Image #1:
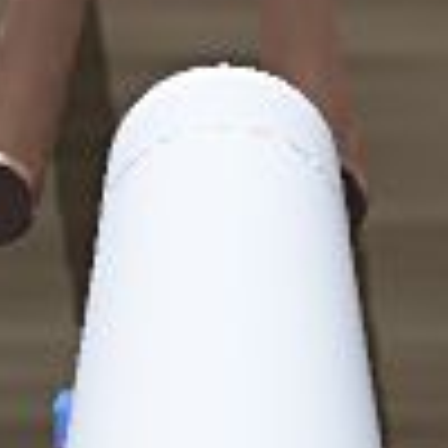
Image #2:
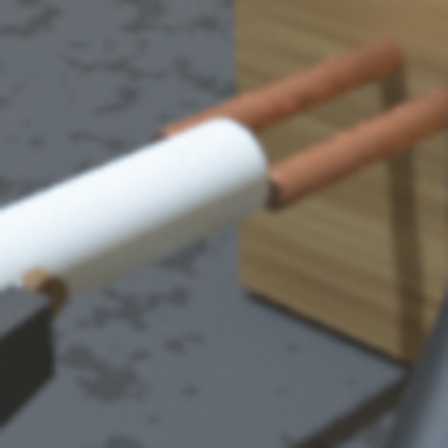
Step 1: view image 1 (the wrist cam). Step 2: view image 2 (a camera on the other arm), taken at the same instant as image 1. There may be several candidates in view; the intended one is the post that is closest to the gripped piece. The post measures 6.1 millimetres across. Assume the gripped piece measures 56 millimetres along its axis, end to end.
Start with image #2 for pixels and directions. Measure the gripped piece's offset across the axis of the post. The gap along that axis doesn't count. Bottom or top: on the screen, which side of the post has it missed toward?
top
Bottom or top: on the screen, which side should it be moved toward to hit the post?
bottom
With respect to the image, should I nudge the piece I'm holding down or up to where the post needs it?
down
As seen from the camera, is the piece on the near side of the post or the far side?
far
